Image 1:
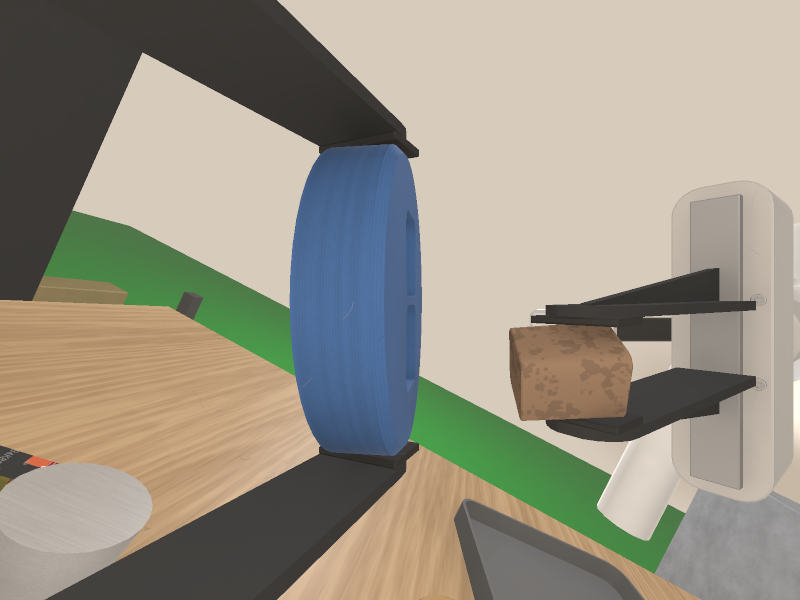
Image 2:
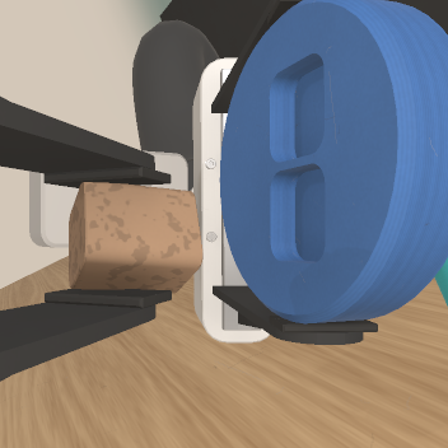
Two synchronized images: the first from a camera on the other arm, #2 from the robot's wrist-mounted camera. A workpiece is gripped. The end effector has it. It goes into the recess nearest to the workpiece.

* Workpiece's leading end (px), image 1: (514, 373)
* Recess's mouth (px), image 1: (411, 345)
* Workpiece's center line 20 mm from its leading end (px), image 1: (598, 368)
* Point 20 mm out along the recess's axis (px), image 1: (487, 346)
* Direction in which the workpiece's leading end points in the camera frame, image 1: [-0.99, 0.08, 0.14]
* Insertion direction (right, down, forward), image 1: [-0.99, 0.00, 0.14]
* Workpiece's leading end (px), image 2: (183, 243)
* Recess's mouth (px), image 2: (295, 214)
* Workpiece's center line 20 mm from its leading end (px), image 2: (93, 236)
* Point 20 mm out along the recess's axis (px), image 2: (215, 214)
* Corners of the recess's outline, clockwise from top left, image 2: (270, 173), (324, 160), (325, 264), (270, 260)
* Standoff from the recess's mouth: 26.5 mm
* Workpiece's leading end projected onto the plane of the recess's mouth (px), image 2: (289, 242)
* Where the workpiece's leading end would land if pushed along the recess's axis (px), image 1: (410, 370)
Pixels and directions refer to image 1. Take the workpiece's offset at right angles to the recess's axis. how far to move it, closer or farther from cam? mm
farther, 1.6 mm
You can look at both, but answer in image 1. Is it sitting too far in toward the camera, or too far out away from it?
Too far in toward the camera
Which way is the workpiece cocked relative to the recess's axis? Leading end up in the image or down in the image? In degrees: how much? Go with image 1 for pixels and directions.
Down, 5°
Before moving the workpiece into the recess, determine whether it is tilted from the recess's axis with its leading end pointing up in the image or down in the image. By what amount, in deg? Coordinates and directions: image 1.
Down, 5°
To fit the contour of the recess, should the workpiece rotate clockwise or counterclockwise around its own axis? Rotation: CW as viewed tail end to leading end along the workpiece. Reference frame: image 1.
Clockwise
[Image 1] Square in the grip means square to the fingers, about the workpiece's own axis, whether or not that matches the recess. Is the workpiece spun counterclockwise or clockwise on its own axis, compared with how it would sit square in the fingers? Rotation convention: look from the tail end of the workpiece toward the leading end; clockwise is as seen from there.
Counterclockwise
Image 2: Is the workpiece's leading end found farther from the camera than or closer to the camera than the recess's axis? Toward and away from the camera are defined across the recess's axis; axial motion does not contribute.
Farther
